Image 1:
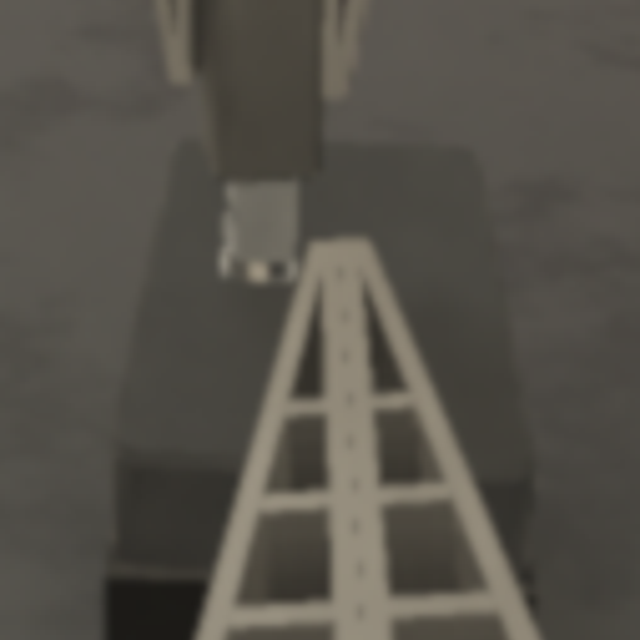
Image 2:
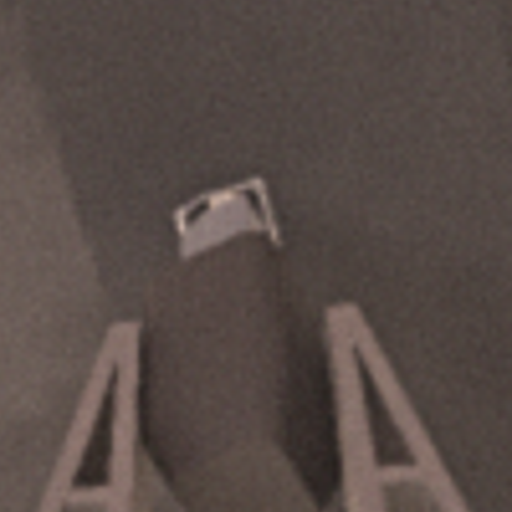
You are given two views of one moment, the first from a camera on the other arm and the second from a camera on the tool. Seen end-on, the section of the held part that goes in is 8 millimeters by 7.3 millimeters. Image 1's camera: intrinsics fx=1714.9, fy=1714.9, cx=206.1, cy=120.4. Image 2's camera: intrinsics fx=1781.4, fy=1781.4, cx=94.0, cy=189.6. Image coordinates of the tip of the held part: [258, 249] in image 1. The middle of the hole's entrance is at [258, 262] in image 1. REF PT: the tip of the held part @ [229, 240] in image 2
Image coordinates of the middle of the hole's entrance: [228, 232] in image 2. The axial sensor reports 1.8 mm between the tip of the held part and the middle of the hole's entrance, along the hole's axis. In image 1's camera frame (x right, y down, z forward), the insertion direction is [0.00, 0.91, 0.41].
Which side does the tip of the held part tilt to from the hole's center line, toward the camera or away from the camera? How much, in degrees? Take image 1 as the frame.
0.4 deg toward

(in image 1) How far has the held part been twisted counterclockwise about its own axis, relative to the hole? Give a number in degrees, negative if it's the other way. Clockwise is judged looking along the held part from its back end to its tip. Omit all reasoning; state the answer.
13.9
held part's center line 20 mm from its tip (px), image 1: [261, 97]
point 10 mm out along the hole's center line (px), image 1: [259, 189]
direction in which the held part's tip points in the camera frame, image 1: [-0.01, 0.92, 0.40]
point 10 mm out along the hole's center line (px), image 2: [231, 285]
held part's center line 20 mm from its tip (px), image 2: [236, 353]
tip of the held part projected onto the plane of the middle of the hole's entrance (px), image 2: [228, 231]
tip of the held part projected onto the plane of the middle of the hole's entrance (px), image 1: [258, 262]
